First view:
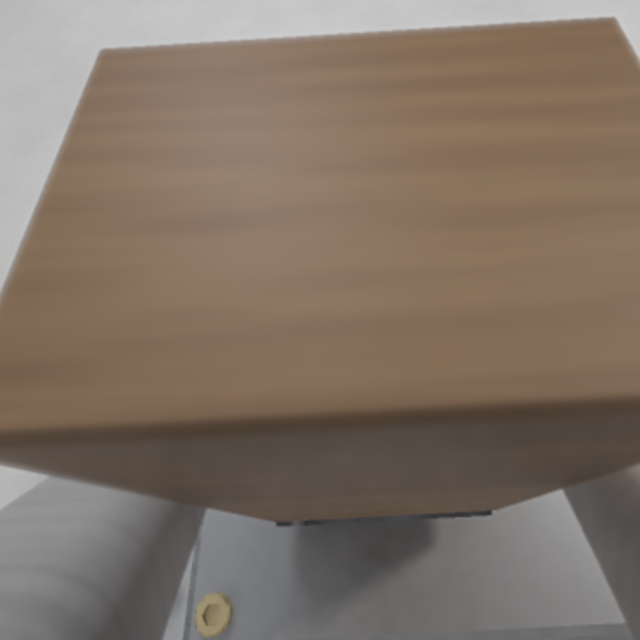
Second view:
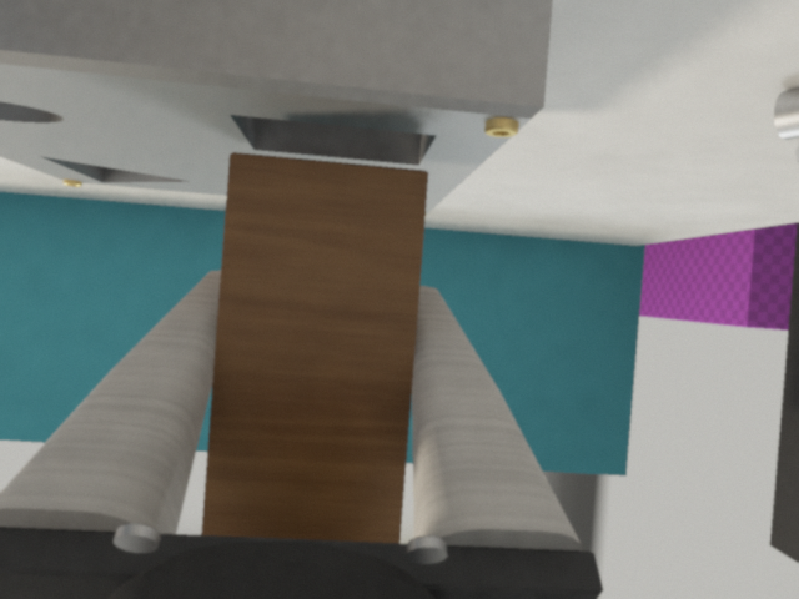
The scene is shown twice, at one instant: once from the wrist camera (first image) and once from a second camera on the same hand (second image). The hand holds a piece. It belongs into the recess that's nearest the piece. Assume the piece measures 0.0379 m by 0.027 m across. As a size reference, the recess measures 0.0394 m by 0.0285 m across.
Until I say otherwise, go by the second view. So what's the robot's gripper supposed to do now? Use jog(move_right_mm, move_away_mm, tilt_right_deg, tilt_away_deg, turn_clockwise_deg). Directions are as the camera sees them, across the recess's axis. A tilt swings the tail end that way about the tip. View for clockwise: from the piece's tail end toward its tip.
jog(0.3, 0.3, 0, 0, 0)
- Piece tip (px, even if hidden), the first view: [380, 431]
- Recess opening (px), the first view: [379, 437]
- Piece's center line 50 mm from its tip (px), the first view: [374, 333]
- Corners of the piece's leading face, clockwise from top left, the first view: [284, 368], [467, 357], [492, 506], [277, 518]
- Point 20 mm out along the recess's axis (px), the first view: [377, 413]
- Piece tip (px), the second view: [332, 174]
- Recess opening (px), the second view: [336, 143]
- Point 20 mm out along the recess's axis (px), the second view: [329, 236]
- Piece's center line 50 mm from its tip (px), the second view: [315, 407]
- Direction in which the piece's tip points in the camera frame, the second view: [0.08, -1.00, -0.01]
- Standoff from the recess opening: 6.8 mm
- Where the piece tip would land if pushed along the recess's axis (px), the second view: [335, 142]
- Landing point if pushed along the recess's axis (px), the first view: [380, 438]
